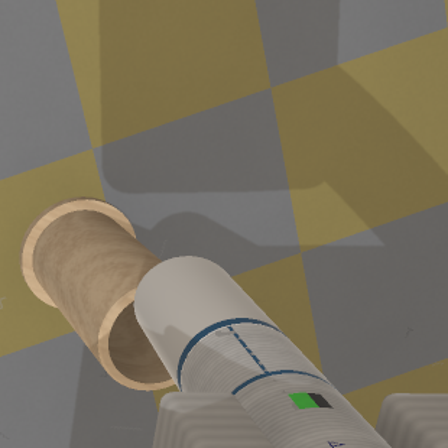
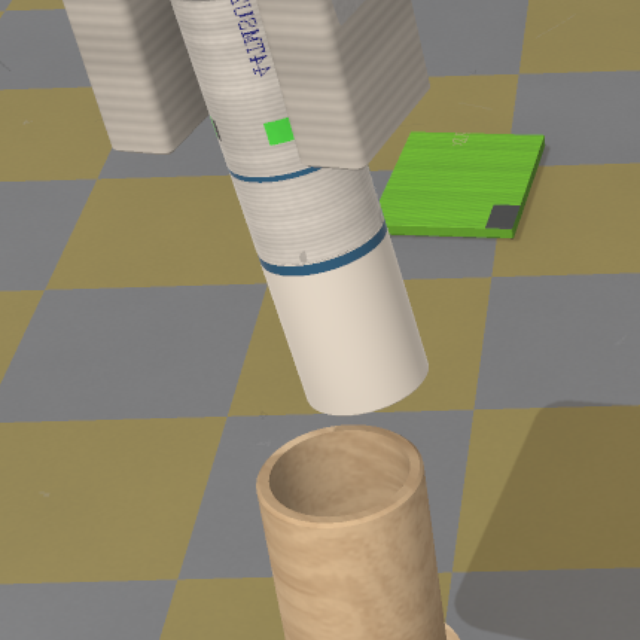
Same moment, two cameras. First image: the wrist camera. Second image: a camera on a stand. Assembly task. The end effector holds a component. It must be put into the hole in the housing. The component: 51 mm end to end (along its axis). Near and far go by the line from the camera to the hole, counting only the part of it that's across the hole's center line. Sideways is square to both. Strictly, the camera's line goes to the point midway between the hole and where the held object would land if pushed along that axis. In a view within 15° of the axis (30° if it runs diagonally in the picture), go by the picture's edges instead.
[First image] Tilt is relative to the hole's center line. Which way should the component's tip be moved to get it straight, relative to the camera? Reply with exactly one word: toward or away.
toward

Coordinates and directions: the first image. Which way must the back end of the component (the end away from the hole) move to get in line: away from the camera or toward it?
Away from the camera

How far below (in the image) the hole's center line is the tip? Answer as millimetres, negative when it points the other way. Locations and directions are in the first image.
-6.7

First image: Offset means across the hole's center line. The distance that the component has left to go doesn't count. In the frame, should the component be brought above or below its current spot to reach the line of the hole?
Below

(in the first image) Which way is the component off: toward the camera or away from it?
Toward the camera, 6.5 mm.

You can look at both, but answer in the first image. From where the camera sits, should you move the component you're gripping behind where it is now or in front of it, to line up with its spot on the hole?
Behind

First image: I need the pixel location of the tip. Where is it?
(183, 300)

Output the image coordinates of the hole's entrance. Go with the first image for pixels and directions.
(157, 338)

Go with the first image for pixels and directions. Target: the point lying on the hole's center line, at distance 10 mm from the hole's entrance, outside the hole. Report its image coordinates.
(192, 374)

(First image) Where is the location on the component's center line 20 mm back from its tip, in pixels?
(243, 378)

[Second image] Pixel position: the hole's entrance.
(339, 472)

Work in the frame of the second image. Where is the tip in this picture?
(368, 383)

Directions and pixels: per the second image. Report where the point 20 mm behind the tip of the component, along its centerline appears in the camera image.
(319, 230)

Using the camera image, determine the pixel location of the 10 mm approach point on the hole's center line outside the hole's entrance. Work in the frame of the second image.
(328, 400)

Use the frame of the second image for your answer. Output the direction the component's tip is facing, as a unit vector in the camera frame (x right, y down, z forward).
[0.19, 0.84, 0.51]

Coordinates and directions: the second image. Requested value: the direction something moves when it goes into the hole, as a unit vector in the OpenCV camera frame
[0.03, 0.82, 0.57]

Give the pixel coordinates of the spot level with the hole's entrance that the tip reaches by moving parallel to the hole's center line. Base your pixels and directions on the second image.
(374, 424)

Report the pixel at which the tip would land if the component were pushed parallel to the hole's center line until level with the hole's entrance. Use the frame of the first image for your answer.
(163, 282)

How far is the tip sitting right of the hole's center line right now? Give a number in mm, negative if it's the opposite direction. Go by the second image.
4.7
